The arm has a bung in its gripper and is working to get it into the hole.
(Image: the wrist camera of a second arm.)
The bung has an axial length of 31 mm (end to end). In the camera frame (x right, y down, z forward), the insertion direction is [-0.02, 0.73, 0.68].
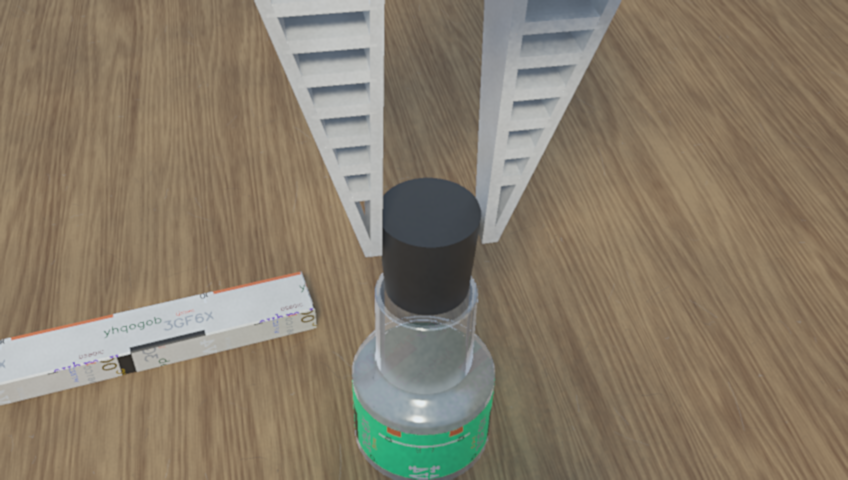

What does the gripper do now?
It's lined up and straight, so slide it straight in.

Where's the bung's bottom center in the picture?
[426, 283]

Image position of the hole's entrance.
[426, 290]

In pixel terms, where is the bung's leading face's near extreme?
[425, 315]

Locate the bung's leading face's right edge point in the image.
[469, 285]

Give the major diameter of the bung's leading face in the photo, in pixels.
85 px

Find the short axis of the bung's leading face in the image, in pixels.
61 px

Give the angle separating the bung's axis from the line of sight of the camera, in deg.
43.7°

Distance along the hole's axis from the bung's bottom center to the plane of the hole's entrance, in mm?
3.3 mm

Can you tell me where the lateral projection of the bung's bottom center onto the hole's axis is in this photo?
[426, 283]
